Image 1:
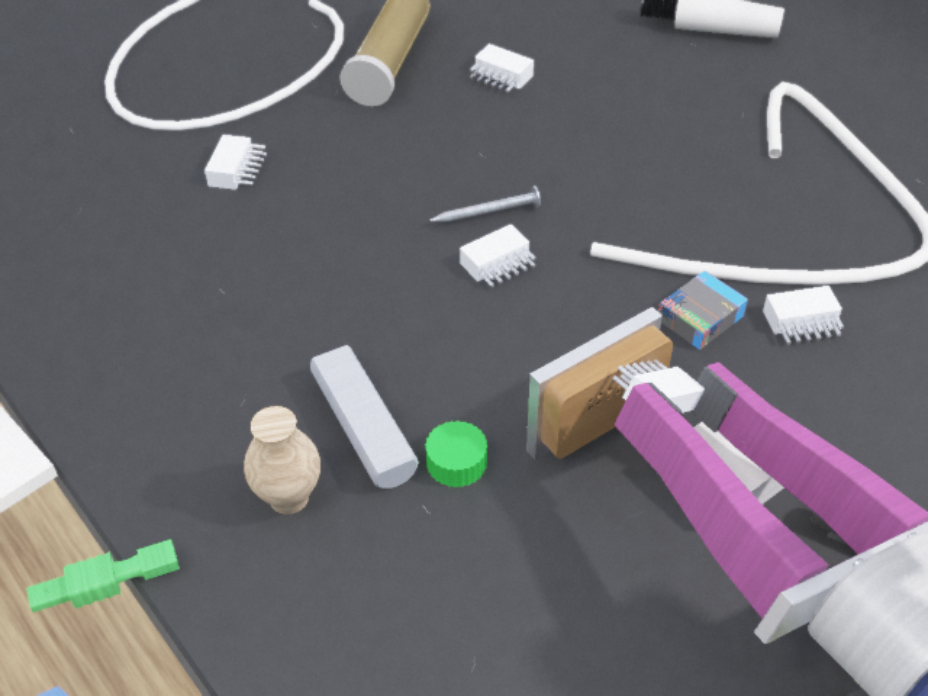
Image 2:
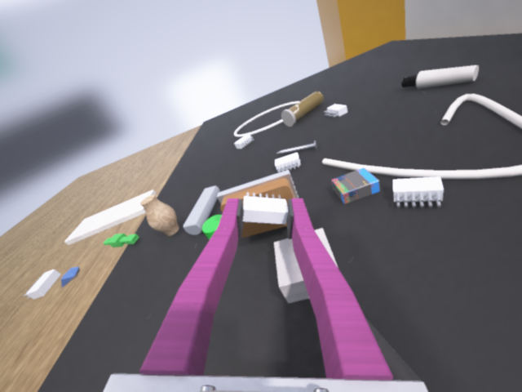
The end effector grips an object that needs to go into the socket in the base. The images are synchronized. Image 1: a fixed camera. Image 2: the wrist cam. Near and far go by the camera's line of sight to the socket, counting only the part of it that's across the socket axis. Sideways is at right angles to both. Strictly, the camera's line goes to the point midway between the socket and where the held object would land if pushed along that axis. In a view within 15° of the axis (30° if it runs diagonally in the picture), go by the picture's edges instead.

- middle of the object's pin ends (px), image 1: [634, 369]
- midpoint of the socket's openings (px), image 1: [613, 391]
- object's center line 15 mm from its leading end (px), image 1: [660, 390]
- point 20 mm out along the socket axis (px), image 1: [644, 421]
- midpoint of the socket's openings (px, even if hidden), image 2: [256, 208]
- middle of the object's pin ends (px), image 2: [263, 197]
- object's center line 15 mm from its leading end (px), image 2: [264, 208]
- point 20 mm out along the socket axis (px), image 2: [255, 224]
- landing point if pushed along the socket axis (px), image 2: [263, 196]
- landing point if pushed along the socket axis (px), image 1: [632, 367]
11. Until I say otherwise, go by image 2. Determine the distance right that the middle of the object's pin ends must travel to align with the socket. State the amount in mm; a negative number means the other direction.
-5.0
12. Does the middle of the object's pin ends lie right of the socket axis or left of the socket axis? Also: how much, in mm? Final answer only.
5.0 mm right
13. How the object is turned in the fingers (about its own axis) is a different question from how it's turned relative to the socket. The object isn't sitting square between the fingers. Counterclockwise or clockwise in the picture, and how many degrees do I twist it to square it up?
Counterclockwise, 8°
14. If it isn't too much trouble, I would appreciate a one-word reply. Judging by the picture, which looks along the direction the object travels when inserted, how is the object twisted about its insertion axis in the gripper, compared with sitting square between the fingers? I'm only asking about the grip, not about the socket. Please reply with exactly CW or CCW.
CW
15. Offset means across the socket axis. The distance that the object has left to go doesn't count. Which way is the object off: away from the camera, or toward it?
toward
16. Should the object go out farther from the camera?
Yes
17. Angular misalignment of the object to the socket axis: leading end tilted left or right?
left
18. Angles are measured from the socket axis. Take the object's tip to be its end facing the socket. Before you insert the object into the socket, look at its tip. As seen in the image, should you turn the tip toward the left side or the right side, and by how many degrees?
The right side, 4 degrees
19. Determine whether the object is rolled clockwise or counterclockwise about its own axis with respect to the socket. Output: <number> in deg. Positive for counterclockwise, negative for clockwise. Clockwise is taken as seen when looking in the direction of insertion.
-29
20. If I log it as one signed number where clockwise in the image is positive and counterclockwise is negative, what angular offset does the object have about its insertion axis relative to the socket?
29°
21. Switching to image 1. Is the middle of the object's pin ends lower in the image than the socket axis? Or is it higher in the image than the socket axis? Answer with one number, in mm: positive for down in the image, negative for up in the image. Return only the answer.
-12.8
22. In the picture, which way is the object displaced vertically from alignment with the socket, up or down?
Up
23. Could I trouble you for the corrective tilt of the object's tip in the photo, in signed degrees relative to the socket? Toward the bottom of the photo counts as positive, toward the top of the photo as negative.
-4°
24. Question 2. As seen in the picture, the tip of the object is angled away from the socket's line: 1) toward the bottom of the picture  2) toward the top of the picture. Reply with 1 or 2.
1
